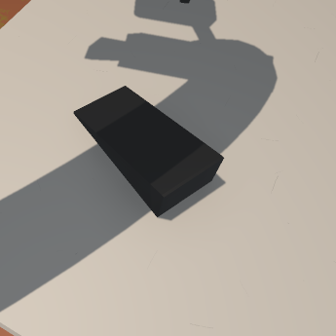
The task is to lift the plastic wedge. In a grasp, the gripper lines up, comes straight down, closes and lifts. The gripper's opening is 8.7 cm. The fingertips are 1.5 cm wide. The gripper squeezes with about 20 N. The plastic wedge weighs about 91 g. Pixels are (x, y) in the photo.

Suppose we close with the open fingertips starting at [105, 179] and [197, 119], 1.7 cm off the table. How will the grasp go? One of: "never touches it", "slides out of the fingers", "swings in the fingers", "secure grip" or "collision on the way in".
secure grip
